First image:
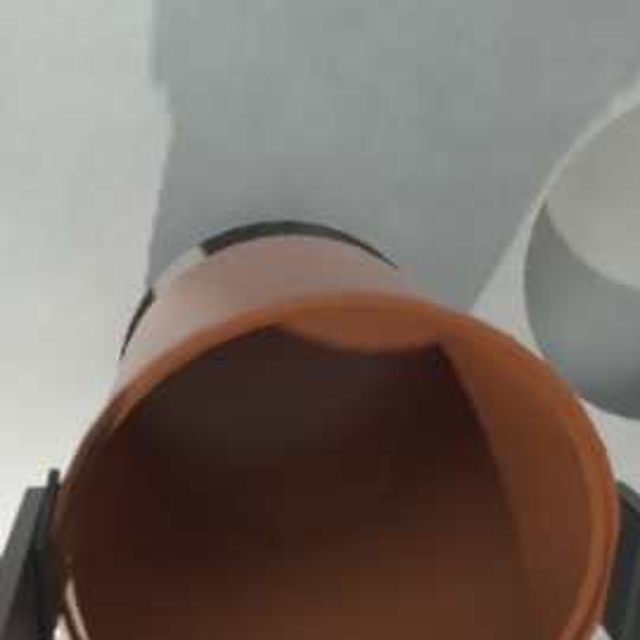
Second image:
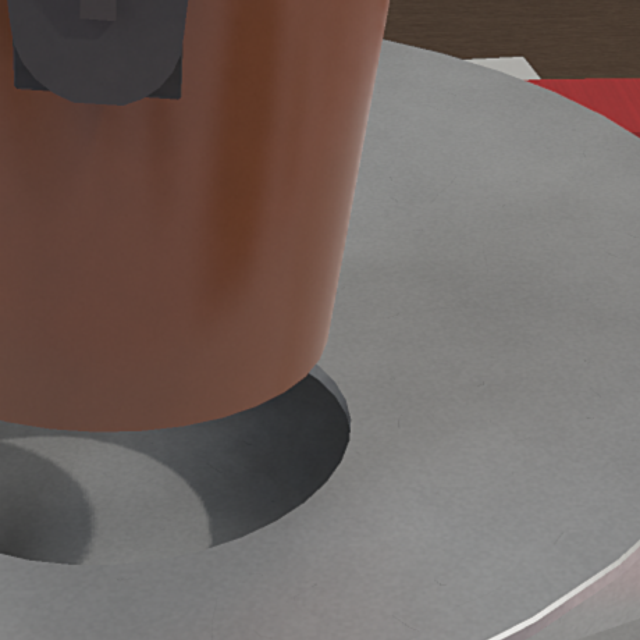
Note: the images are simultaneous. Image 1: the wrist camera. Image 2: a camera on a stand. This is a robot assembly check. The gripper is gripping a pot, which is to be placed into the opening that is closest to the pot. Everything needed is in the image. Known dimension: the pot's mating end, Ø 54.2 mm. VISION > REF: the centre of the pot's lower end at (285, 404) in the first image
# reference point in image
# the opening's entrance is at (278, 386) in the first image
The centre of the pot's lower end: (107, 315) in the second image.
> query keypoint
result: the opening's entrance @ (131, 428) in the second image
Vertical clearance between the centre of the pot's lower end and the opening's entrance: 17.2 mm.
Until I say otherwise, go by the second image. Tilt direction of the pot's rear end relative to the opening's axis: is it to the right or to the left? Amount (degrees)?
Right, 6°
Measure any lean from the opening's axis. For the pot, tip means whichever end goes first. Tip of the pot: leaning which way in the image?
Left
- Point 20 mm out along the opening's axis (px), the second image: (115, 293)
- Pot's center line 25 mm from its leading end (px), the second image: (107, 123)
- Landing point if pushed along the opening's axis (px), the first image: (276, 379)
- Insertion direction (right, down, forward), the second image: [-0.06, 0.84, 0.54]
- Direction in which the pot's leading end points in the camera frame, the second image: [-0.15, 0.85, 0.50]
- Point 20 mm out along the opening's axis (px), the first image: (288, 416)
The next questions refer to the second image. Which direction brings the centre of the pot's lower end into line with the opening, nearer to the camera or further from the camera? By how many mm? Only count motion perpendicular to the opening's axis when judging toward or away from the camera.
Further, 0.3 mm
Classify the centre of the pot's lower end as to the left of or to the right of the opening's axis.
Left
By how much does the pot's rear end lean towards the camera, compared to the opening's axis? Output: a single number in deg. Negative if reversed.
-1
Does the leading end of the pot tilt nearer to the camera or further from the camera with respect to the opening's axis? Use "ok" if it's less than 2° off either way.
ok
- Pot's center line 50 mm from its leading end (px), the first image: (326, 552)
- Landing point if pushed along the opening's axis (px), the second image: (120, 431)
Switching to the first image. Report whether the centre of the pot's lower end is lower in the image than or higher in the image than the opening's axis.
Higher
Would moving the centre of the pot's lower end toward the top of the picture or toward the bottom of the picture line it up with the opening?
Down
